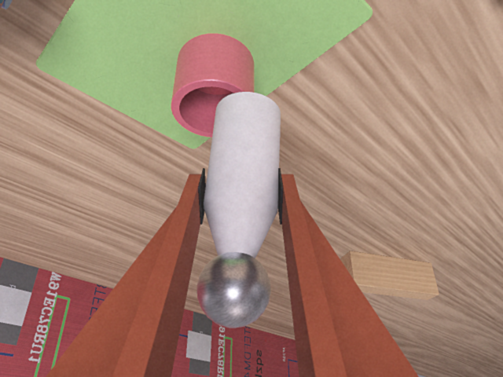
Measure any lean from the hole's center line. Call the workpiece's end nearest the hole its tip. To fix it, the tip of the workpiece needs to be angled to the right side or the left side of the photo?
It needs to be angled to the left side.
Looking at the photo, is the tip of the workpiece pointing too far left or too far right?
It's pointing too far right.
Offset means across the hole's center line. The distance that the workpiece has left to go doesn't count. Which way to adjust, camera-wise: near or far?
Far.
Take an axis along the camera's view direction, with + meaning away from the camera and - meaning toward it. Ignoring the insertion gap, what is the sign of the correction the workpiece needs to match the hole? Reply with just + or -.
+
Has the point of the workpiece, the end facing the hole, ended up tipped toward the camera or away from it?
Toward the camera
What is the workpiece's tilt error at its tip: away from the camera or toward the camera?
The tip is off by 3° toward the camera.
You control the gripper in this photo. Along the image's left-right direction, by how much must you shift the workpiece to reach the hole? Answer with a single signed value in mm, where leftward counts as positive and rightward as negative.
+15.3 mm
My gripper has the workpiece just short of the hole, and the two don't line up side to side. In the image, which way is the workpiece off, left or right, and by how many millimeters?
Right, 15.3 mm
